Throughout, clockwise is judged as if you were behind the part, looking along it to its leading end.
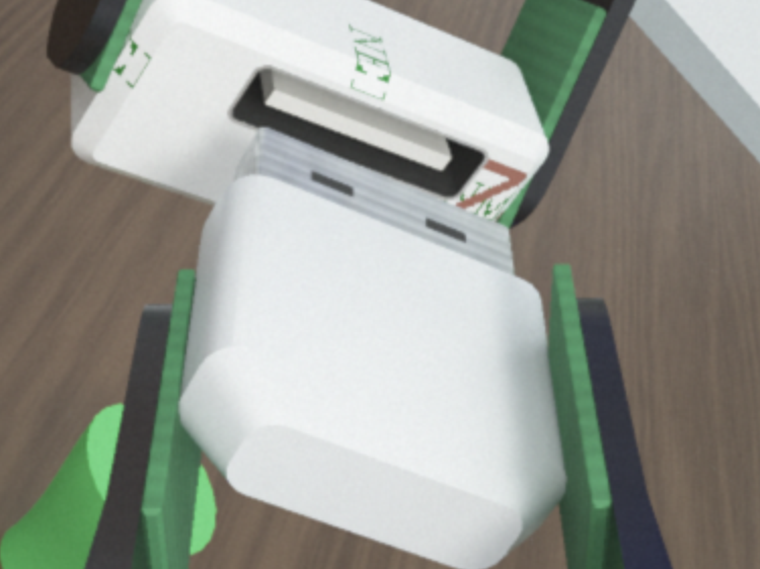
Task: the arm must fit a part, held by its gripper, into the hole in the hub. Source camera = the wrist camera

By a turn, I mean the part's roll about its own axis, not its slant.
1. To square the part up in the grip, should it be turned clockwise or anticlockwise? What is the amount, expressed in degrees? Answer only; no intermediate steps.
Anticlockwise, 27 degrees
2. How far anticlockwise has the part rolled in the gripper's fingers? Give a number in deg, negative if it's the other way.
-27
